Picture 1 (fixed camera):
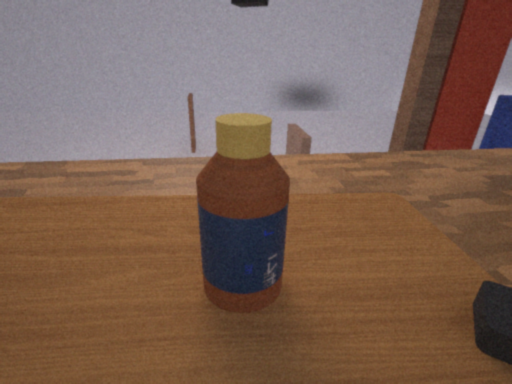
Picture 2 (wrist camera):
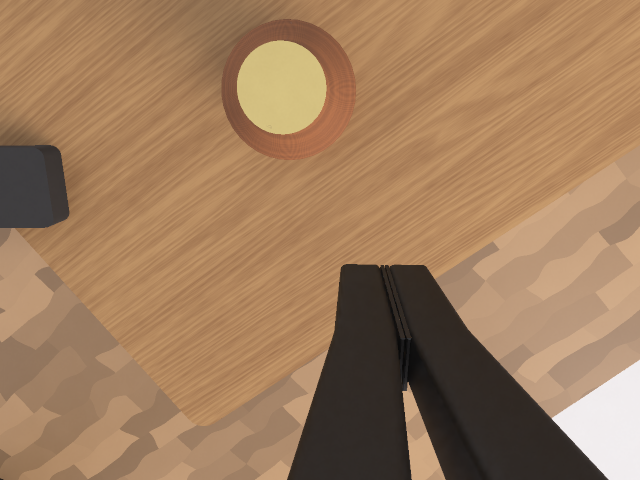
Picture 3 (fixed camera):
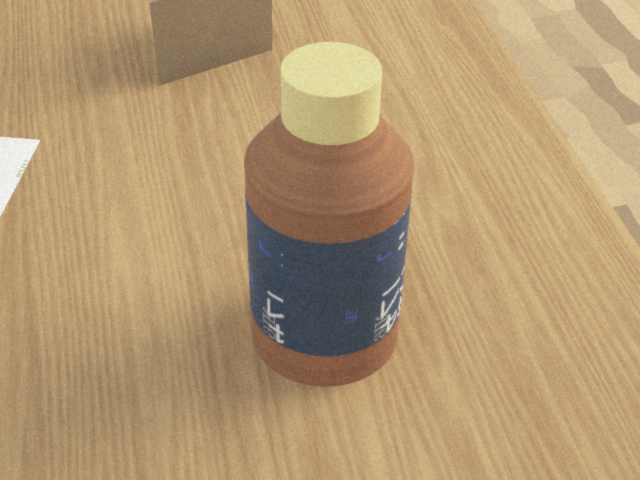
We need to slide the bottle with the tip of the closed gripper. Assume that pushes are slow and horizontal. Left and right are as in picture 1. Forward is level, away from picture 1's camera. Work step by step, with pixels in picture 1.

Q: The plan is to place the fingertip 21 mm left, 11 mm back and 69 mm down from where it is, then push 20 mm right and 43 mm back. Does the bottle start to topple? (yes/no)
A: Center of mass: (243, 223)
Path: (215, 127) to (244, 148)
The push is 91 mm up, and the edge of the base is 25 mm past the center of mass.
Tipping takes table friction over about 0.3, and most tables have more.
Answer: yes
